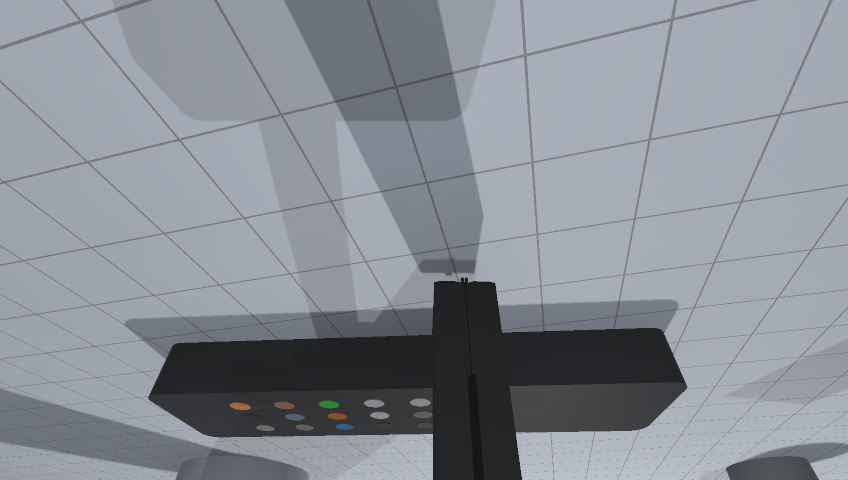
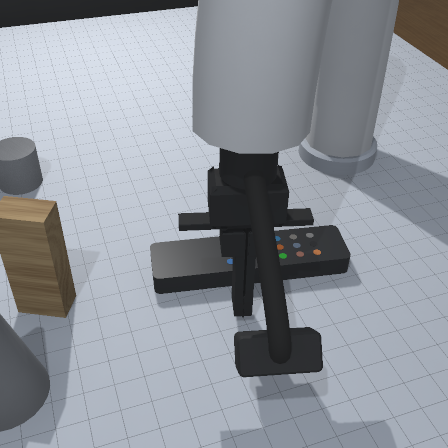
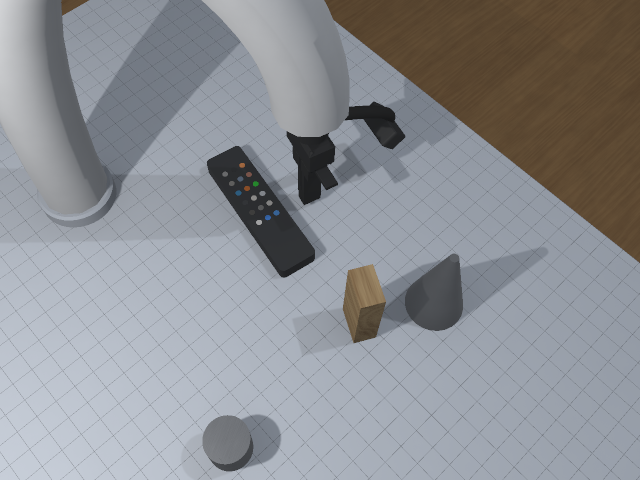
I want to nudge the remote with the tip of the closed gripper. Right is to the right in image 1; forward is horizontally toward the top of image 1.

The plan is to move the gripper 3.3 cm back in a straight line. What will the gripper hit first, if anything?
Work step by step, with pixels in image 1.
Path of the gripper's tip: (460, 302) to (454, 358)
Height above the table: 1.0 cm to 1.0 cm
After 2.4 cm, a finger hits the remote at (478, 387).
Answer: The remote
